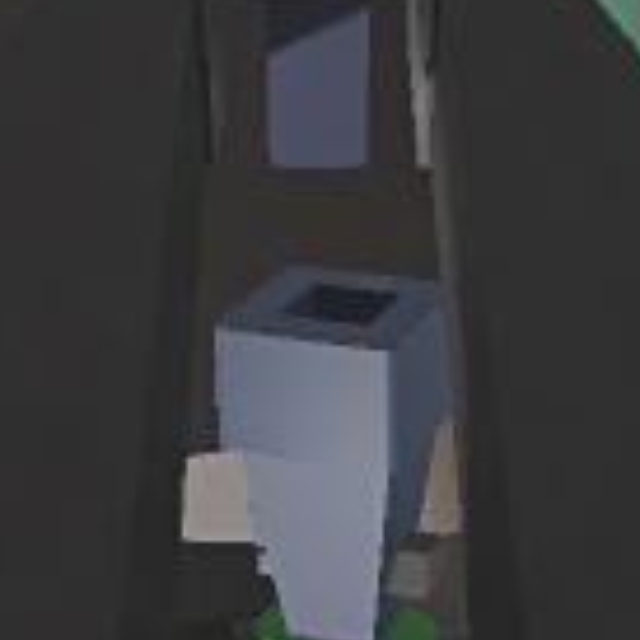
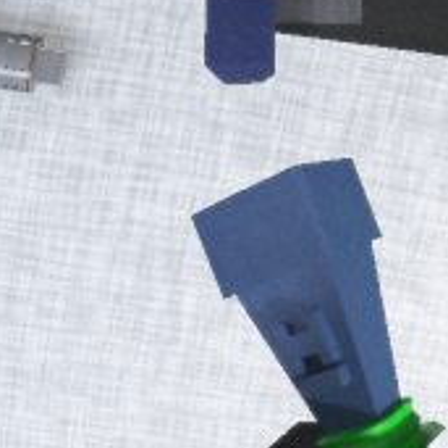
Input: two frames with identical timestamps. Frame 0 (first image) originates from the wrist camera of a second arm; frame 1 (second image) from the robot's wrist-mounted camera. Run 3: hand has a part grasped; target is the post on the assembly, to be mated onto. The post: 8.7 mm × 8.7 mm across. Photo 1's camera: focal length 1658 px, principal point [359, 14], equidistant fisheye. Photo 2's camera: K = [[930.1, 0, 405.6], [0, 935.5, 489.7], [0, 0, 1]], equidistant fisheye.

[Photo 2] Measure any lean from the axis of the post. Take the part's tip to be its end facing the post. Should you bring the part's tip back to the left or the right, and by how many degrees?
The right, 21°
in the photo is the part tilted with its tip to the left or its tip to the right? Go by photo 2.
left
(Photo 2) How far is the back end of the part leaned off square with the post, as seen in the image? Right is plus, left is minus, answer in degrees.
21°
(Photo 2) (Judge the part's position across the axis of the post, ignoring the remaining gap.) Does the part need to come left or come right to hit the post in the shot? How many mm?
Left, 5 mm
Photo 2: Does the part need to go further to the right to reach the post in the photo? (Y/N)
N
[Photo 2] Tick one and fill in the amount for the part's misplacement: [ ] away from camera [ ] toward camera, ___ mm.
Away from camera, 1 mm
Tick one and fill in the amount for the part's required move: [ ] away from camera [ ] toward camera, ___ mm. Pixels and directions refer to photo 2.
Toward camera, 1 mm
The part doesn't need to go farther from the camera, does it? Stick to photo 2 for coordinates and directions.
No, it doesn't.
